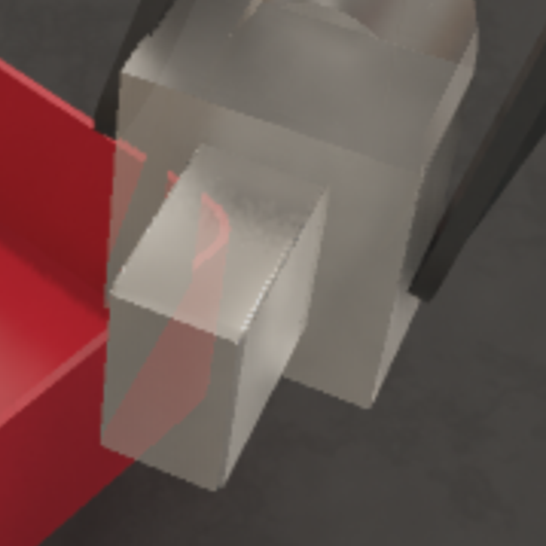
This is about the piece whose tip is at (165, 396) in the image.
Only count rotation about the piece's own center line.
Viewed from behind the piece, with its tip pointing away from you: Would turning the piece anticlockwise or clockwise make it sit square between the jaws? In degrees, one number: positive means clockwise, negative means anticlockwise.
-11
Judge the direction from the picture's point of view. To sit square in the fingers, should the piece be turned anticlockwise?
no
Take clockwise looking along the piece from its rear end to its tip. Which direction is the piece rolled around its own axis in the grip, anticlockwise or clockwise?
clockwise
